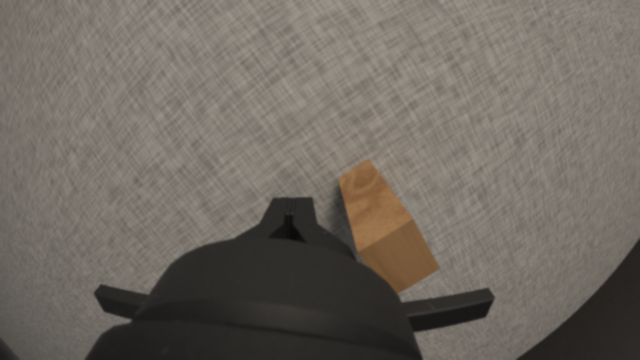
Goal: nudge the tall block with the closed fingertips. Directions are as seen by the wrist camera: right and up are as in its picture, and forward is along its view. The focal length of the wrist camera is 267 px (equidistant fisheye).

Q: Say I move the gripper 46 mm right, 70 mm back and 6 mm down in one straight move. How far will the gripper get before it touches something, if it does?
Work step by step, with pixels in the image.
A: Path of the gripper's tip: [293, 216] to [443, 273]
Height above the table: 8 mm to 77 mm
After 4 mm, a finger hits the tall block at [365, 262].
Answer: About 4 mm

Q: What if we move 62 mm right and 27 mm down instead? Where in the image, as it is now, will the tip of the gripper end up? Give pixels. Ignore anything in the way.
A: [412, 265]

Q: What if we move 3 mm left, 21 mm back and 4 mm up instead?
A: [281, 215]

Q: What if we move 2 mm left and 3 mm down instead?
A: [289, 223]
